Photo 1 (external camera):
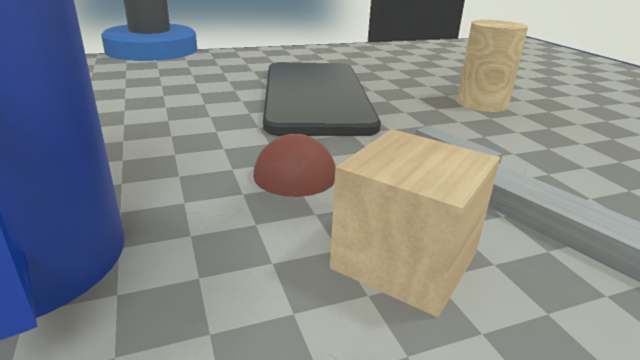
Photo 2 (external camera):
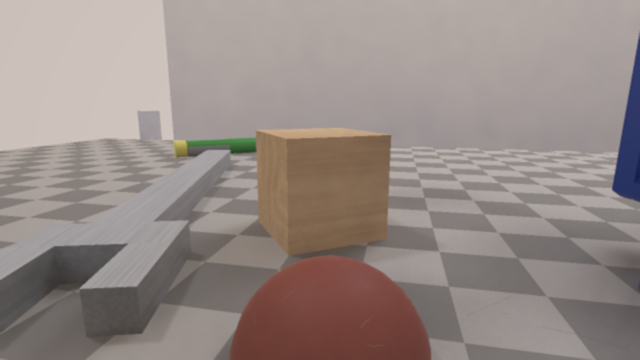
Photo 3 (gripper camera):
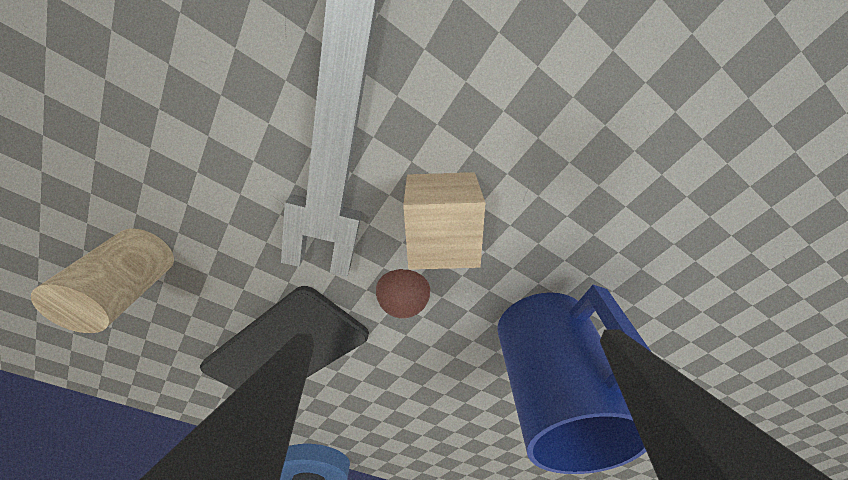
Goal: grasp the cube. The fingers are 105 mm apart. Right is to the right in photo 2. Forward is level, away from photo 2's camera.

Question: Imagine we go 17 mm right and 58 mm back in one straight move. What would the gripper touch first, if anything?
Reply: Nothing
